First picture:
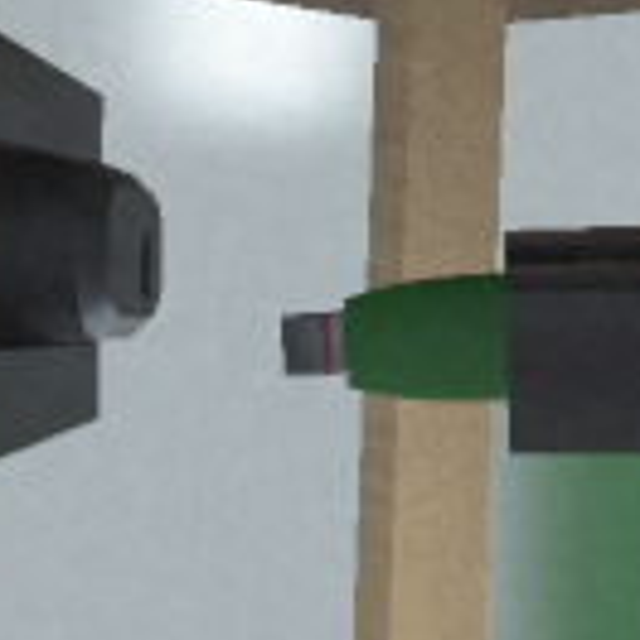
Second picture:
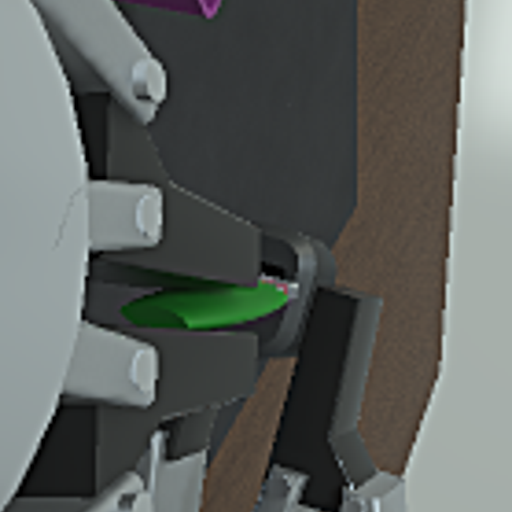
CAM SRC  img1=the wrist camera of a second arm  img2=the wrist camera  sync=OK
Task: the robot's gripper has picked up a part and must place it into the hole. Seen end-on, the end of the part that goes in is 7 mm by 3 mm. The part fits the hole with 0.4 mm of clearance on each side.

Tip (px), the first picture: (286, 345)
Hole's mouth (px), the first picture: (146, 263)
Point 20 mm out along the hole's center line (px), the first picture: (323, 260)
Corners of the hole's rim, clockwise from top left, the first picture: (141, 228), (151, 230), (150, 297), (141, 297)
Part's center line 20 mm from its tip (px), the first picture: (462, 338)
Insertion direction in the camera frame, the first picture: [-1.00, 0.02, 0.01]
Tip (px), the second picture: (279, 287)
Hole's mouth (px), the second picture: (265, 272)
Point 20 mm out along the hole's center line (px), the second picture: (221, 262)
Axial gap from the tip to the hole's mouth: 16 mm
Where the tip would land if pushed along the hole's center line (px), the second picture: (309, 293)
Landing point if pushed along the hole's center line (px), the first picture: (142, 347)
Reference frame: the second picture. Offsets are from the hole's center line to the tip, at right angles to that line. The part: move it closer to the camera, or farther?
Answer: Farther
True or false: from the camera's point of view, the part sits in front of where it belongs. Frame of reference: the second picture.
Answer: True
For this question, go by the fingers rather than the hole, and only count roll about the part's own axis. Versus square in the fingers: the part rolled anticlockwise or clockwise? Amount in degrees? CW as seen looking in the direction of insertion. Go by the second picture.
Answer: Clockwise, 15 degrees
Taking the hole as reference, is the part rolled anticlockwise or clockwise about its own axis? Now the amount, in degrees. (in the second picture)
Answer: Anticlockwise, 2 degrees
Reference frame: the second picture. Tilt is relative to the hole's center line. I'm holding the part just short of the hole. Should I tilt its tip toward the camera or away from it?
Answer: Away from the camera.
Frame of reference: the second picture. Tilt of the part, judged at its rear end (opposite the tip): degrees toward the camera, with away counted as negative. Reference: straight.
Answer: -2°
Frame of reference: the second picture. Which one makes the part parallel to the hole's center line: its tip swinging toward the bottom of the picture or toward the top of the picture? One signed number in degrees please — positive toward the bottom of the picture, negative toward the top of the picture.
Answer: 11
